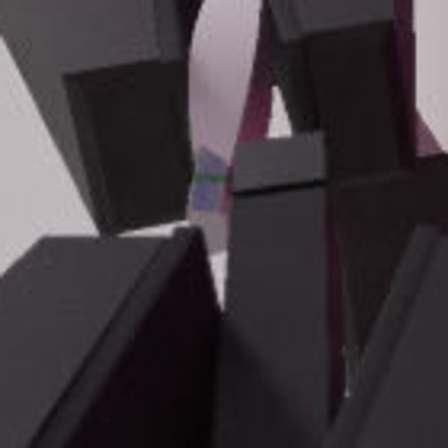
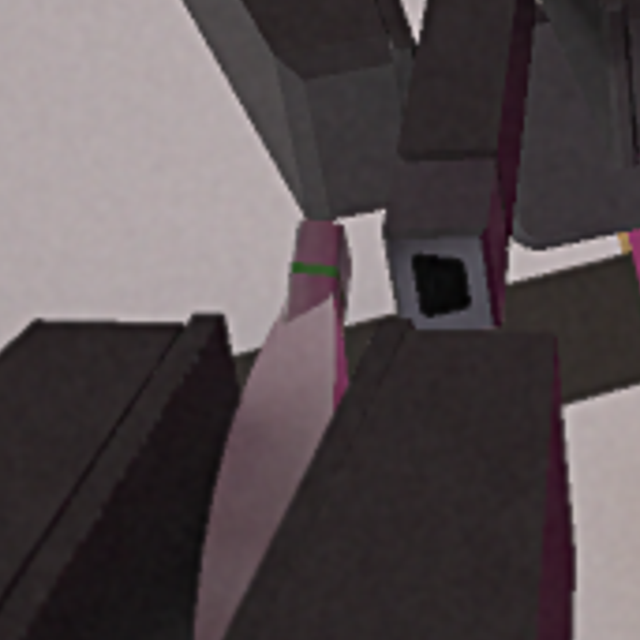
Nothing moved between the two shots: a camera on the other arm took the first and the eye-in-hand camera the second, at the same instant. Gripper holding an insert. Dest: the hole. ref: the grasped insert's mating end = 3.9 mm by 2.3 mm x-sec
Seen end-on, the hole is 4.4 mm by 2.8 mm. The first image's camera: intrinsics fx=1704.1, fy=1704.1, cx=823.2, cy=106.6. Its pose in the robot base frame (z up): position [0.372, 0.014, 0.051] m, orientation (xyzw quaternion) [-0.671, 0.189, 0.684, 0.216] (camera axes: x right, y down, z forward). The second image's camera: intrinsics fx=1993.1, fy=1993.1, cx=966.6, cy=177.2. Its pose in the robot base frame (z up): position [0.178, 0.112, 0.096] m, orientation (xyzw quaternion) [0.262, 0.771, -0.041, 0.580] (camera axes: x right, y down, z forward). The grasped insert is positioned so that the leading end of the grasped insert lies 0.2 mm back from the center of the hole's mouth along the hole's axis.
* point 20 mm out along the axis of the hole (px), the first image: (291, 45)
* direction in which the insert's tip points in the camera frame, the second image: [-0.15, -0.62, 0.77]
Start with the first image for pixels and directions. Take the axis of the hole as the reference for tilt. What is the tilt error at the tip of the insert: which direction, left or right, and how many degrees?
Left, 2°
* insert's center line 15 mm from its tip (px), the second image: (295, 457)
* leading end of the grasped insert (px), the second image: (326, 245)
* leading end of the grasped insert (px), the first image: (210, 233)
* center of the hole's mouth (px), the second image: (442, 285)
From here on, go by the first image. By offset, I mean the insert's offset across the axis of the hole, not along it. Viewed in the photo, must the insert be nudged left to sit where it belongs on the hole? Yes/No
No
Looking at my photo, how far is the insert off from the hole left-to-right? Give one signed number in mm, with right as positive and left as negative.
-4.6 mm
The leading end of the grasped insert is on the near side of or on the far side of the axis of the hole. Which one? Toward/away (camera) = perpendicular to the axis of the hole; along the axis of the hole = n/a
far side
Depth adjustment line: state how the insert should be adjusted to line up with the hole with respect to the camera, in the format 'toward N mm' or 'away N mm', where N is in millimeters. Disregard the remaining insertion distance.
toward 4.3 mm
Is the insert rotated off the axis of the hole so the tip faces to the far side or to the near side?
far side
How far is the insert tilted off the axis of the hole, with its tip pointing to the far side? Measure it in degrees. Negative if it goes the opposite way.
3
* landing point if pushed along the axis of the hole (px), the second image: (326, 242)
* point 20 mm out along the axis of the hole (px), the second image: (400, 567)
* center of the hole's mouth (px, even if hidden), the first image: (288, 181)
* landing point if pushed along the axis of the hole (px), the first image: (209, 235)
